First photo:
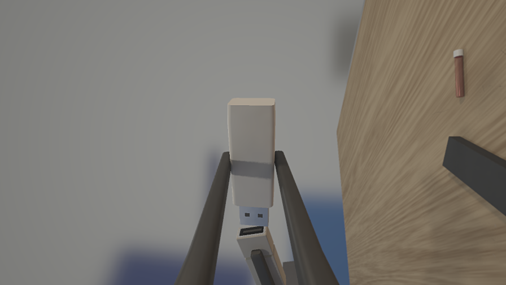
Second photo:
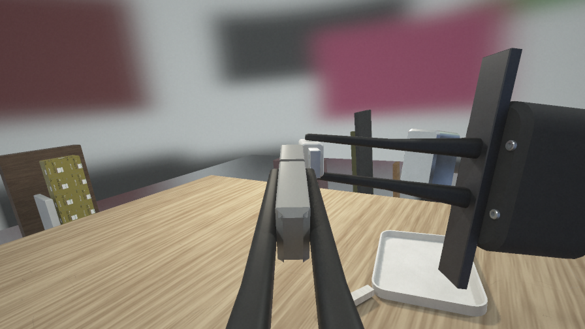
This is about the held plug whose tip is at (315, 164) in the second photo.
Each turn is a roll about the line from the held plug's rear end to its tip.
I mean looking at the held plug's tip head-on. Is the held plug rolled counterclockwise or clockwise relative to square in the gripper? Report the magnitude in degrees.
Counterclockwise, 8°
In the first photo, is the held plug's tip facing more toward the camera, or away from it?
Away
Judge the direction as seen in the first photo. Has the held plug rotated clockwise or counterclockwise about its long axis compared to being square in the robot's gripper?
Clockwise
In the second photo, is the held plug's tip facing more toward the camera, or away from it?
Toward
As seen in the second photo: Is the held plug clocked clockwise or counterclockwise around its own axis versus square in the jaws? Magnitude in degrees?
Counterclockwise, 8°
